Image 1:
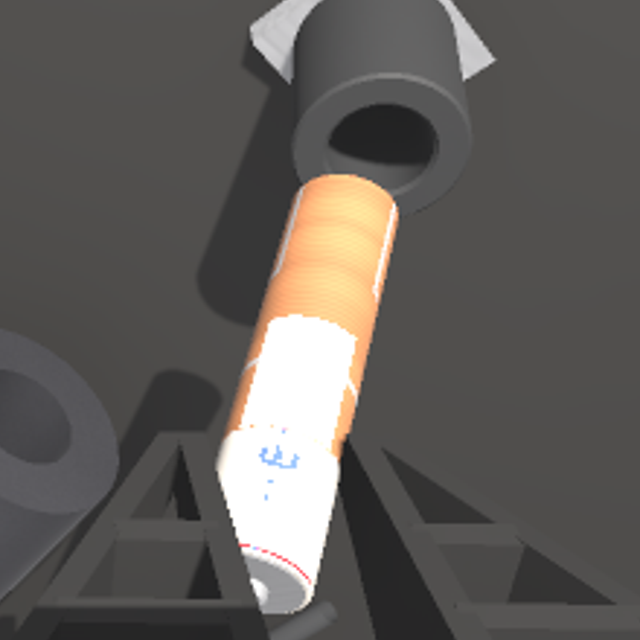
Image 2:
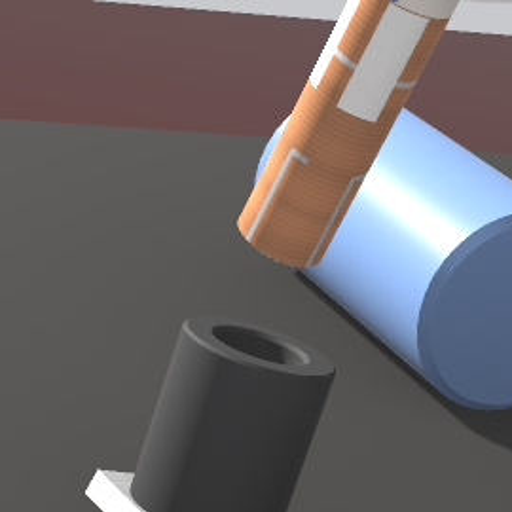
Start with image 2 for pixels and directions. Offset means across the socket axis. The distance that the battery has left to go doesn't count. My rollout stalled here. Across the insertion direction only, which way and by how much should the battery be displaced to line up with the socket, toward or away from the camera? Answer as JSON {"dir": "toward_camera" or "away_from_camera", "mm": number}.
{"dir": "away_from_camera", "mm": 3.9}
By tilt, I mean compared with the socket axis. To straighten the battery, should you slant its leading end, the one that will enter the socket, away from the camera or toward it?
toward
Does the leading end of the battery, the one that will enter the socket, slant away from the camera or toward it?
away
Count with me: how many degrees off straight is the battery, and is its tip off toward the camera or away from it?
11.6 degrees, away from the camera.
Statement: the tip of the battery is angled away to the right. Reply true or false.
false
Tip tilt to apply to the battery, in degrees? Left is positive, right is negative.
-8.3°
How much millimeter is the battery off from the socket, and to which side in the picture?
1.8 mm to the left
